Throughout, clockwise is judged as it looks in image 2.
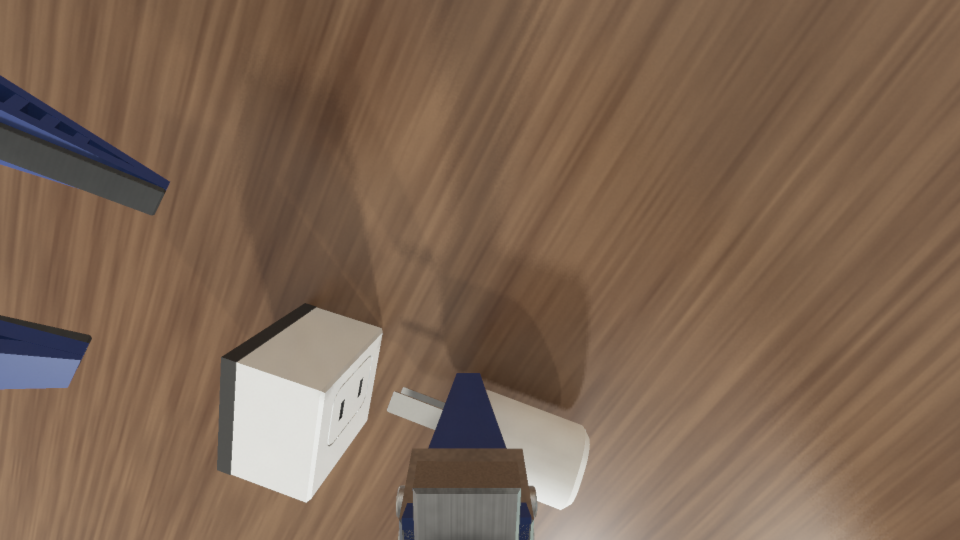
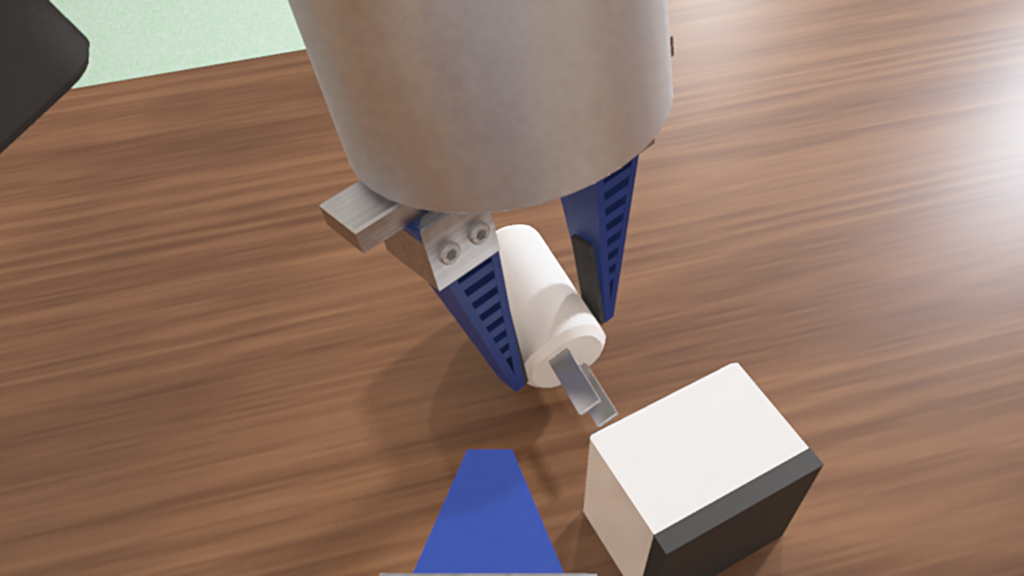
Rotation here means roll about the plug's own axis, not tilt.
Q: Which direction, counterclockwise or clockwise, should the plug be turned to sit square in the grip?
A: Clockwise
